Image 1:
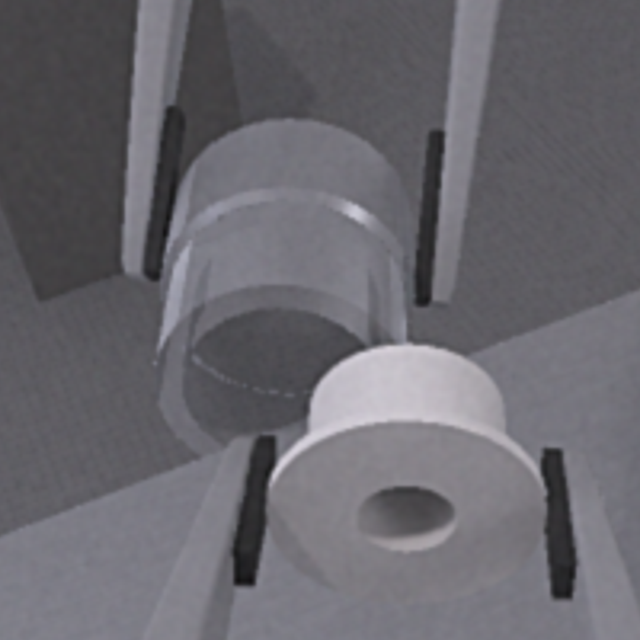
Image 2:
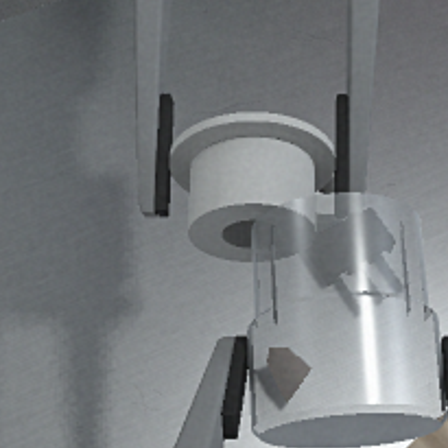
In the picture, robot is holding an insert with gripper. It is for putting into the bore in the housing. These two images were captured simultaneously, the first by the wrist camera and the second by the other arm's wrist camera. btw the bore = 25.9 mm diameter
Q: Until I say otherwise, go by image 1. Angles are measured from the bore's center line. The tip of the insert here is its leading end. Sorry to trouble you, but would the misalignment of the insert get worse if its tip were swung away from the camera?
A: No

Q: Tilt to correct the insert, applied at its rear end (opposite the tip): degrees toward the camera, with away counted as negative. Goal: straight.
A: 4°

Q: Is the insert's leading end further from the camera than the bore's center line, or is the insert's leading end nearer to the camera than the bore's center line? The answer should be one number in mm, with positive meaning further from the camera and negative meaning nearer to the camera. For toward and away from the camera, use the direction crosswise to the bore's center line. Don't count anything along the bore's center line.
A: 3.6

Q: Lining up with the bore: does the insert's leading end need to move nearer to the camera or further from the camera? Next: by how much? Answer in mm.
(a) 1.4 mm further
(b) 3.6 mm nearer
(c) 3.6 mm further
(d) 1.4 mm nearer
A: b
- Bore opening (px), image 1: (281, 388)
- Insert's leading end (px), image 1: (407, 416)
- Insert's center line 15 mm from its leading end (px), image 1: (406, 503)
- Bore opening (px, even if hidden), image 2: (336, 228)
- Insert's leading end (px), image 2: (252, 234)
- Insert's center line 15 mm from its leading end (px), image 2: (252, 169)
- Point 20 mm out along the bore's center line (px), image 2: (329, 138)
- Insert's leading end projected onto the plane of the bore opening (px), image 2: (252, 239)
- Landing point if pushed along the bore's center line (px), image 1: (406, 410)

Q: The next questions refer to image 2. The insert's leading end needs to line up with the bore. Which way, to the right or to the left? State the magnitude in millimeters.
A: Right, 16.5 mm
